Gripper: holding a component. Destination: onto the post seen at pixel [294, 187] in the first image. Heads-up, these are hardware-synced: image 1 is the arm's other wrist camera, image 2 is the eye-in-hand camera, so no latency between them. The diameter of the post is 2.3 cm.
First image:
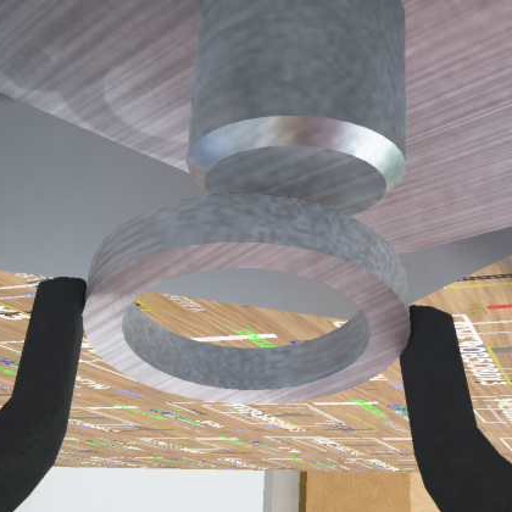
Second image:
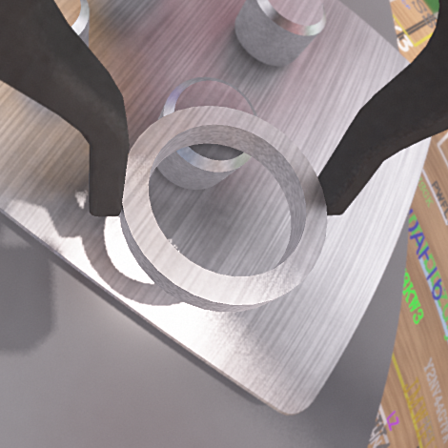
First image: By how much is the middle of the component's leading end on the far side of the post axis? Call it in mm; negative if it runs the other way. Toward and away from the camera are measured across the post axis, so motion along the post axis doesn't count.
+20

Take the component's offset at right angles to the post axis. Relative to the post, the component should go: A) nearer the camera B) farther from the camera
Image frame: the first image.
A

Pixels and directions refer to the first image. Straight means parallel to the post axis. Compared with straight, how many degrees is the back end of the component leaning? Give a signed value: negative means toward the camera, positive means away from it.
-15°

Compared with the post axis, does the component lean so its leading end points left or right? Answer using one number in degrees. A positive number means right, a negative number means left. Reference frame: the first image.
-1

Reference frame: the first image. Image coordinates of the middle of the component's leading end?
(247, 291)

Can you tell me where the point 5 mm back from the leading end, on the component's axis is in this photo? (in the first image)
(246, 325)

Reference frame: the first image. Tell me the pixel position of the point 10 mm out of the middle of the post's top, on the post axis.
(291, 278)

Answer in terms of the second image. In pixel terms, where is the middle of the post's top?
(215, 119)

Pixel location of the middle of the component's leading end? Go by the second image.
(221, 209)

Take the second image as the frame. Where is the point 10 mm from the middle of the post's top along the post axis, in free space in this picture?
(231, 100)

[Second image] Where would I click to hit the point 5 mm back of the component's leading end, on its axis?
(229, 197)

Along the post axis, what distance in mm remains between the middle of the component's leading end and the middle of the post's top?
5 mm

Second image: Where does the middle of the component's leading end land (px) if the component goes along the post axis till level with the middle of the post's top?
(212, 213)

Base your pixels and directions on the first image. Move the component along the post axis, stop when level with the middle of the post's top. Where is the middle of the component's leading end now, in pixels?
(249, 252)

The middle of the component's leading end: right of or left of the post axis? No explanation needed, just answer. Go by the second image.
left

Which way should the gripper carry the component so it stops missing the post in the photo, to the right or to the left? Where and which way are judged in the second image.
It should carry it to the right.
